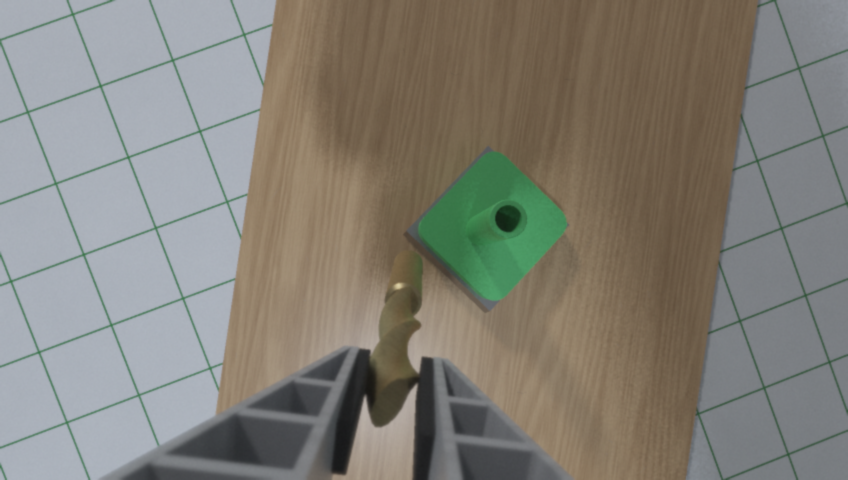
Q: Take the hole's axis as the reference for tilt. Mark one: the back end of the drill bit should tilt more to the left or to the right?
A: right
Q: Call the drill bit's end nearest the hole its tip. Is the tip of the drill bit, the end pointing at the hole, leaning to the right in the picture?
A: Yes
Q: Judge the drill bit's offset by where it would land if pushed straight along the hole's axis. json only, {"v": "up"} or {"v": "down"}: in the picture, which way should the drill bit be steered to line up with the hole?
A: {"v": "up"}
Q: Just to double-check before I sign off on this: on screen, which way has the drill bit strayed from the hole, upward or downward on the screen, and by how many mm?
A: Downward, 18 mm
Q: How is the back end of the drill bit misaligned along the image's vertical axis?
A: Tilted down
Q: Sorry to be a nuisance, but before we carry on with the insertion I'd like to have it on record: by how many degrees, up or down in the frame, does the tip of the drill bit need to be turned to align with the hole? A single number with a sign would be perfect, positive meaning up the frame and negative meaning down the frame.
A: -16°
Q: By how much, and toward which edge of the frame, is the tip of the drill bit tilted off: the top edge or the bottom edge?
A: 16° toward the top edge
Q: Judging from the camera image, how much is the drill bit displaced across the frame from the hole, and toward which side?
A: 39 mm toward the left
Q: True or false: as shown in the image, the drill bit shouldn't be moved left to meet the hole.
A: True
